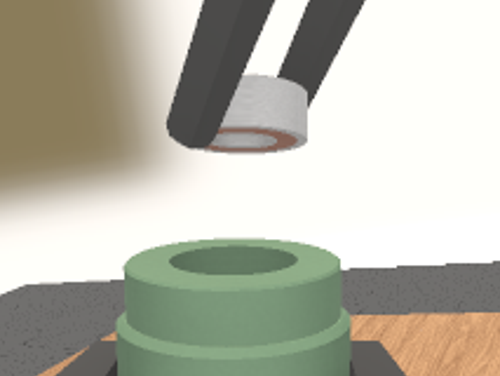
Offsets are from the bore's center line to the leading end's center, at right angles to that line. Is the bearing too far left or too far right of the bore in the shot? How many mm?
Right, 1.3 mm
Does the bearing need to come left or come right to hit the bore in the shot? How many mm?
Left, 1.3 mm
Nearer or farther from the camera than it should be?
nearer
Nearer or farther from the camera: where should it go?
farther
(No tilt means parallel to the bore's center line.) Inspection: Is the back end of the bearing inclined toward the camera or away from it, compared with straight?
The back end is inclined 17° away from the camera.
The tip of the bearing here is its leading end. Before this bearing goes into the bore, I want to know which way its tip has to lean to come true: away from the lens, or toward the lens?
Away from the lens
